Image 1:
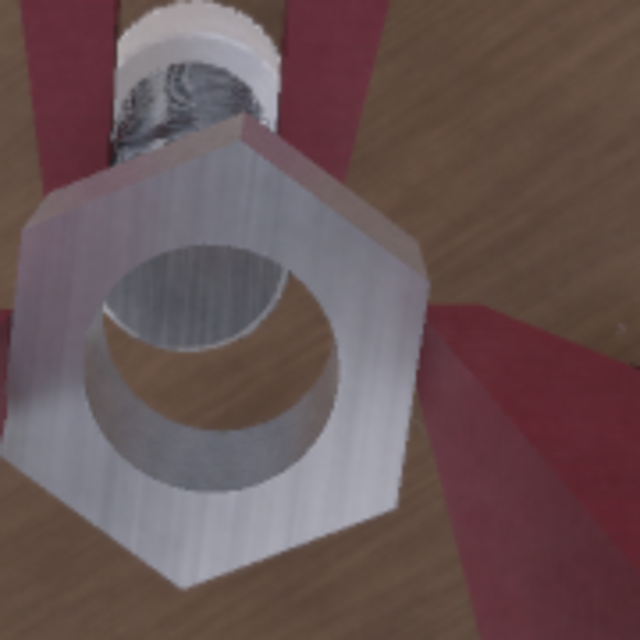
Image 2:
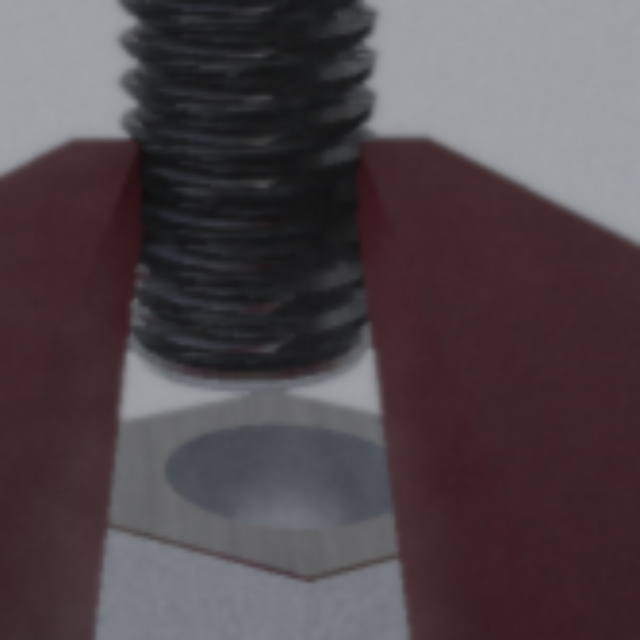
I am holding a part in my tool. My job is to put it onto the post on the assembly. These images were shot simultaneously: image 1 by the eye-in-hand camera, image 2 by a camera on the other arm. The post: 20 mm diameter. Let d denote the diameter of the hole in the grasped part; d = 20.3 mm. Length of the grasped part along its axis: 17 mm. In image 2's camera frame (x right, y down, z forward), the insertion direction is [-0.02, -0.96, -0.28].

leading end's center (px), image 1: (219, 319)
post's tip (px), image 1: (187, 253)
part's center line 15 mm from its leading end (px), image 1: (211, 363)
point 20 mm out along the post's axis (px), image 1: (184, 306)
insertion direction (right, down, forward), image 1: [0.02, -0.22, 0.97]
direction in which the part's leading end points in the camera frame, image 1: [0.07, -0.20, 0.98]
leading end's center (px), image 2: (288, 473)
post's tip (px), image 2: (249, 347)
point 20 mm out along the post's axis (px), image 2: (251, 577)
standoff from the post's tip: 12.2 mm
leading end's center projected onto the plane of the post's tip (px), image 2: (288, 333)
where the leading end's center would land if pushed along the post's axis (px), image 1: (218, 287)
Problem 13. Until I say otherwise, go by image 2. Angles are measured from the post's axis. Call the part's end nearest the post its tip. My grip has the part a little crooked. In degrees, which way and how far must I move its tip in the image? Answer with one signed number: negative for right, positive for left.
3°
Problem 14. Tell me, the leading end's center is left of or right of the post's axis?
right
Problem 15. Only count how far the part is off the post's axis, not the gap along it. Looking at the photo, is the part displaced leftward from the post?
No
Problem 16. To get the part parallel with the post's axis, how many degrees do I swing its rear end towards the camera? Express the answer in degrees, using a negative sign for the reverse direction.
-1
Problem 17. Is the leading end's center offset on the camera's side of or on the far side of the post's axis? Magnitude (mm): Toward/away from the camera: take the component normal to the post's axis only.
far side, 3.0 mm
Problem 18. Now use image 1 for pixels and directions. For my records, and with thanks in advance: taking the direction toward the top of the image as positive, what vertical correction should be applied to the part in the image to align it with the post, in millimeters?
+3.2 mm
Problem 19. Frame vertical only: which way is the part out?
Toward the bottom
